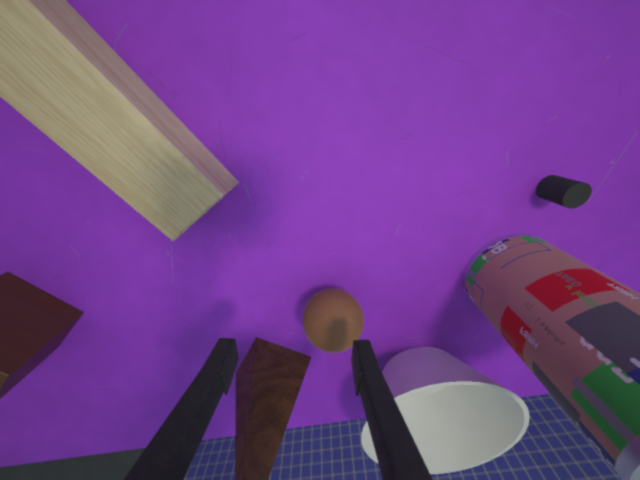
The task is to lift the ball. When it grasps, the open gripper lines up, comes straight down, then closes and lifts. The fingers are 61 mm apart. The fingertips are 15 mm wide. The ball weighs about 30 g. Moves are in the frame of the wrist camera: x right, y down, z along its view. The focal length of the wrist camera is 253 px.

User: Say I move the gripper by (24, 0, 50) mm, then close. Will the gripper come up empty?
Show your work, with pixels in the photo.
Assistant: Open fingertips: (292, 319) and (376, 320)
Their height above the table: 26 mm
Way in: clear.
The fingers overlap it by 20 mm from their tips.
Width at the pads: 44 mm
Once gripped, the pads press on it about 10° from head-on.
Weight: about 30 g
Center of mass: (333, 319), 3 mm horizontally from the middle of where it's gripped
The pads can hold that.
Answer: No.
